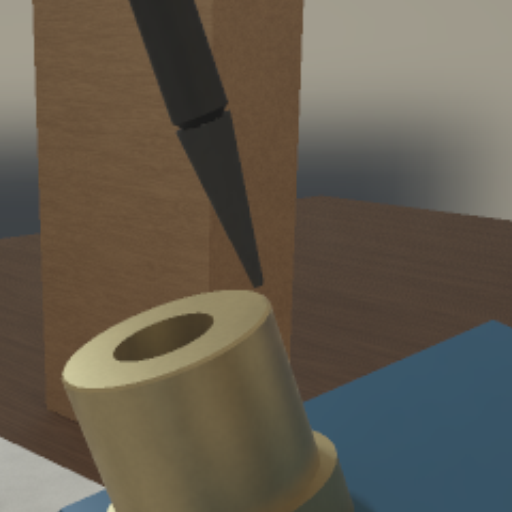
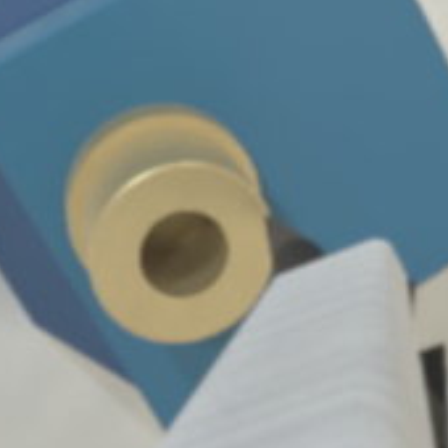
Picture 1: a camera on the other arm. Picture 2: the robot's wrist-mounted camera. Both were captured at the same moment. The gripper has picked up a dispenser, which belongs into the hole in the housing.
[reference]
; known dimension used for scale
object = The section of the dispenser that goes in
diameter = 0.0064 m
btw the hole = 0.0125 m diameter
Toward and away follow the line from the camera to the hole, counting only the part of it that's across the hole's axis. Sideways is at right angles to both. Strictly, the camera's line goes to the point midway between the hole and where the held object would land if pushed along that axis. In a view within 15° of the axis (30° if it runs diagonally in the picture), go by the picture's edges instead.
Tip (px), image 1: (258, 285)
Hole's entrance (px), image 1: (162, 336)
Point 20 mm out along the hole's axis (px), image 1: (103, 175)
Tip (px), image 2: (268, 219)
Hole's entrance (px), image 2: (184, 254)
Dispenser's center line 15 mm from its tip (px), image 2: (290, 251)
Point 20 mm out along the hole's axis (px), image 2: (207, 310)
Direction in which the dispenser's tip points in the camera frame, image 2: [-0.24, -0.06, 0.97]
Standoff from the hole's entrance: 1.6 mm
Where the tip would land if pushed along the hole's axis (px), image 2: (266, 216)
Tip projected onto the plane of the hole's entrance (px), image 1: (262, 298)
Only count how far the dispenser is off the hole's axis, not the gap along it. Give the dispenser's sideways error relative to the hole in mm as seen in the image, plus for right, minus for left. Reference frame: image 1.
+12.4 mm
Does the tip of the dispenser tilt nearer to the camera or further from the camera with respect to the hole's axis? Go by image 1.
Nearer
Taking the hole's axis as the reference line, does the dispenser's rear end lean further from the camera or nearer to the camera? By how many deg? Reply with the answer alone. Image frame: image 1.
Further, 3°
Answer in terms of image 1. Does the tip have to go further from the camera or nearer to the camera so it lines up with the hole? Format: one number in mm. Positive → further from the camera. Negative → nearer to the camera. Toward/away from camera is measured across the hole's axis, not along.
-0.9
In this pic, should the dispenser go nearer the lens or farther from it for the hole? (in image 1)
Nearer
